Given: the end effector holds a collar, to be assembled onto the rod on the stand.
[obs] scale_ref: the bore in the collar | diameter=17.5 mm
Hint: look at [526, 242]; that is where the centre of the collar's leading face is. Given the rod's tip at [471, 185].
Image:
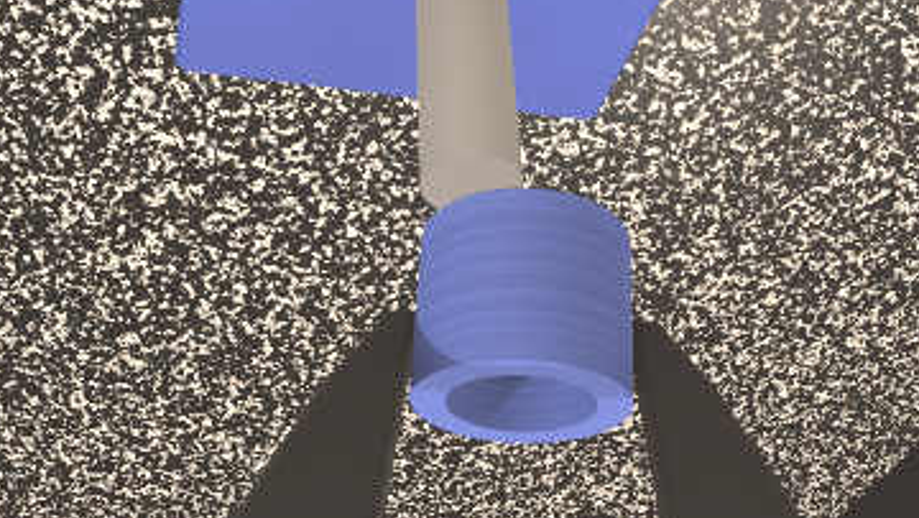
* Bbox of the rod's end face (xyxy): [420, 154, 523, 214]
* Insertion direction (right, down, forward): [-0.10, -0.85, 0.52]
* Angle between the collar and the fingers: 38°
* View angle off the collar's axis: 60°
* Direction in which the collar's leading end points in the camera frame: [0.01, -0.88, 0.48]
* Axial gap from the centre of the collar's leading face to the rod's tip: 11 mm
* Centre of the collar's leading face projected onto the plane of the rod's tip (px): [520, 170]
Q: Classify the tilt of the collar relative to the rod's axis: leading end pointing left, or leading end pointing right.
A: Right
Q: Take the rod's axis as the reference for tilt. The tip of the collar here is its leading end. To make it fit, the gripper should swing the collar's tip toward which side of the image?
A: Left
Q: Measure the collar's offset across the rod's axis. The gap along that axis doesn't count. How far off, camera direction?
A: 2 mm too close to the camera.
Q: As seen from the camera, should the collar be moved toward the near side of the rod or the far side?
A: far
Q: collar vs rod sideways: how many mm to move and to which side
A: 6 mm, left
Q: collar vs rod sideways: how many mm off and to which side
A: 6 mm, right
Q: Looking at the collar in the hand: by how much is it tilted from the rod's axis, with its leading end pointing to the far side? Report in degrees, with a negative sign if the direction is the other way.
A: -3
